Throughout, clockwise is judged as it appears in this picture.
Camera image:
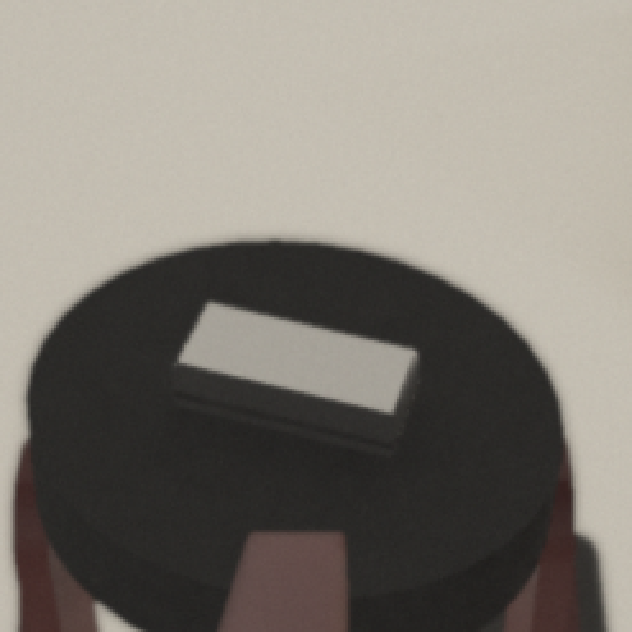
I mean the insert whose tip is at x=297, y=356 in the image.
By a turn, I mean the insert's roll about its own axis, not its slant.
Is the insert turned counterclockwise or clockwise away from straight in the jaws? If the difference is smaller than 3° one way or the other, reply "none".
clockwise
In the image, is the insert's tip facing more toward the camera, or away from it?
toward
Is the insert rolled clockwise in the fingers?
yes
